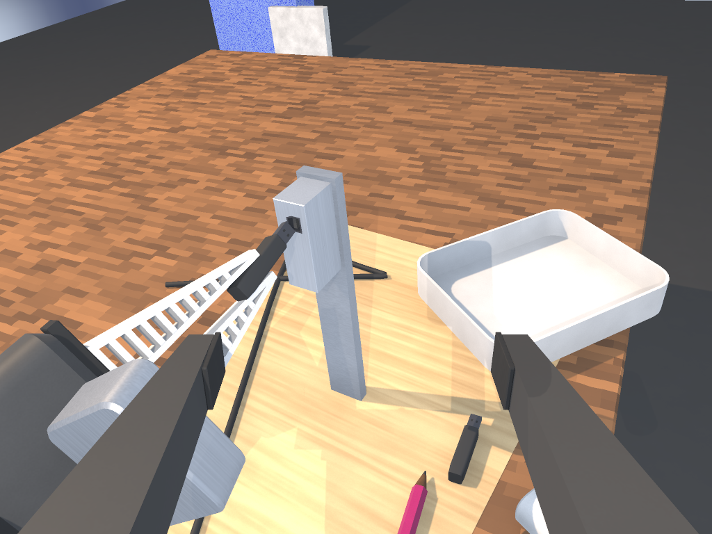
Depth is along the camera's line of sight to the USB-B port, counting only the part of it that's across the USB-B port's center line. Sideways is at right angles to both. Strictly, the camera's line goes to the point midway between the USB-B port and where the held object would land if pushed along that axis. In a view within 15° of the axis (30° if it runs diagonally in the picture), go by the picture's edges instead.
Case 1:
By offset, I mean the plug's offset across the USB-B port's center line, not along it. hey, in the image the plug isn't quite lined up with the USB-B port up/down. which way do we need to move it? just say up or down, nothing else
down
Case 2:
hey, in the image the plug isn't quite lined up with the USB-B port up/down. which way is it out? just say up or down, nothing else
up
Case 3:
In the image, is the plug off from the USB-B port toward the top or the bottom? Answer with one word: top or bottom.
top
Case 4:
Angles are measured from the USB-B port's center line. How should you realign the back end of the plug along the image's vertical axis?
Tilt it up
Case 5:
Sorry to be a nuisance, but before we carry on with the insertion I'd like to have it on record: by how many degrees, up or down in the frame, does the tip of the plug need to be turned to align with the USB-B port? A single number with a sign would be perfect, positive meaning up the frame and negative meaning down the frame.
-10°
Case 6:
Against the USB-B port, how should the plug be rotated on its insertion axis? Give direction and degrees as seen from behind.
Clockwise 29°
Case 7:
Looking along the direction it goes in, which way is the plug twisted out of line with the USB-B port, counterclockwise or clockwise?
It's twisted 29° counterclockwise out of line.
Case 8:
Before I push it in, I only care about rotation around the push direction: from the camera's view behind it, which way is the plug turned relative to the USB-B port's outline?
Counterclockwise
